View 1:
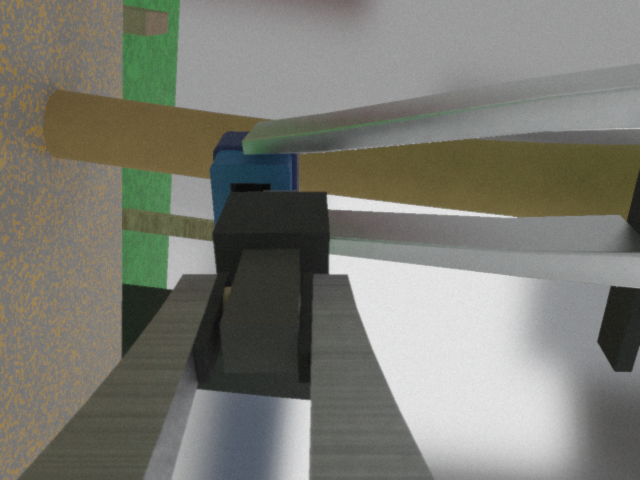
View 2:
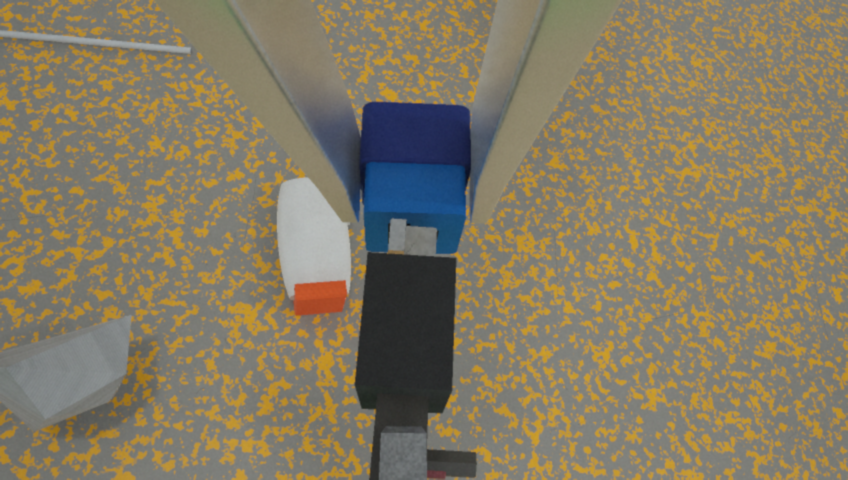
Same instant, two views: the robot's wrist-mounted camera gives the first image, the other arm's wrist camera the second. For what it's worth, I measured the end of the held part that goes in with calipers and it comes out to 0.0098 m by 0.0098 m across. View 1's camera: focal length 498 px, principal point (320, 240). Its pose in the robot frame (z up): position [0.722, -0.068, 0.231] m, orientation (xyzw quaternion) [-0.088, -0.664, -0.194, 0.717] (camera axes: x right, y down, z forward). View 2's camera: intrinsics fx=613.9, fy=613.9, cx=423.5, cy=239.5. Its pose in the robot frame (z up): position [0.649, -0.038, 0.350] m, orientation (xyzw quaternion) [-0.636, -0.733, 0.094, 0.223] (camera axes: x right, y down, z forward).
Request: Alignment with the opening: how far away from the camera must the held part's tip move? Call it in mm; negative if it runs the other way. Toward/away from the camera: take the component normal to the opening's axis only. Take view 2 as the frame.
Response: 9.1

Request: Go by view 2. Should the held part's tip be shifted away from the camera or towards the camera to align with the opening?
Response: away

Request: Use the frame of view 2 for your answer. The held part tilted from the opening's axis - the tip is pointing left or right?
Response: right

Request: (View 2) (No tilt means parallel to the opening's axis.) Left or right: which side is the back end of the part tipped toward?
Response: Left

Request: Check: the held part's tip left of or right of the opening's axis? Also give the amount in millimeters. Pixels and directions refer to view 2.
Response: 0.1 mm right

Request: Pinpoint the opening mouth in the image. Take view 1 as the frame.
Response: (251, 201)

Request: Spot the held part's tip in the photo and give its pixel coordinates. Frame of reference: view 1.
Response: (282, 206)

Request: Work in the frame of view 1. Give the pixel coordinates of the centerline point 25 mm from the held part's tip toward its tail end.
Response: (276, 245)

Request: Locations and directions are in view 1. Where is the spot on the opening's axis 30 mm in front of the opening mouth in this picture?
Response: (235, 253)

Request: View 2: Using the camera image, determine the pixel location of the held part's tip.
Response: (413, 229)

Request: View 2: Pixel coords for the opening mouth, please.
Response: (413, 234)

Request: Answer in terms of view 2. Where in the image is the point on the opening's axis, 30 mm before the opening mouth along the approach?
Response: (411, 363)

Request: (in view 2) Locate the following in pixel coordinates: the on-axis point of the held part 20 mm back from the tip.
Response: (408, 318)

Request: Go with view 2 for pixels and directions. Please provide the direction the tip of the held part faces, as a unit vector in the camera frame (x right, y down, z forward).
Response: [0.05, -0.91, 0.42]

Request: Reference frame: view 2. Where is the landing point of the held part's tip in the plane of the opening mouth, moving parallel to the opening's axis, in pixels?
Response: (413, 217)

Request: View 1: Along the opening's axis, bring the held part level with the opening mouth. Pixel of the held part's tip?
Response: (282, 201)

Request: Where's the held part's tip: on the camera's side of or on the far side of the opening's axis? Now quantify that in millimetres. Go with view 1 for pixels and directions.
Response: 2.4 mm to the camera's side
